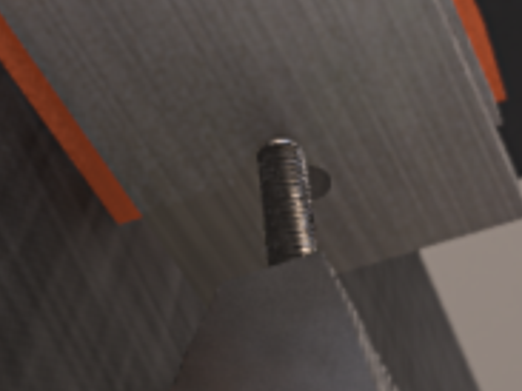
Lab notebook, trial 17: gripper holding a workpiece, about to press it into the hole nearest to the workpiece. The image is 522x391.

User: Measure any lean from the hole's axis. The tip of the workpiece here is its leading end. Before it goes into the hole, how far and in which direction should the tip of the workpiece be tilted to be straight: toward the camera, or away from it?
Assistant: 10° away from the camera
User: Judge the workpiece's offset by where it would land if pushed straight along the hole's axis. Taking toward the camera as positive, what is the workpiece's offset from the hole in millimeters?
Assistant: 6.3 mm
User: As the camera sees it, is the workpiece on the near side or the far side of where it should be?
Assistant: the near side
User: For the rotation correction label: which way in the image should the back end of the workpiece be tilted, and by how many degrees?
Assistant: Left, 2°
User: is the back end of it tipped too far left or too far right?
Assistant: right
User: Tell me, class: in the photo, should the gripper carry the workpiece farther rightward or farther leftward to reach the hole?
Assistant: It should carry it farther rightward.
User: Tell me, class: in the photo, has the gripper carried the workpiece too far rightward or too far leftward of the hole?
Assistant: It has carried it too far leftward.
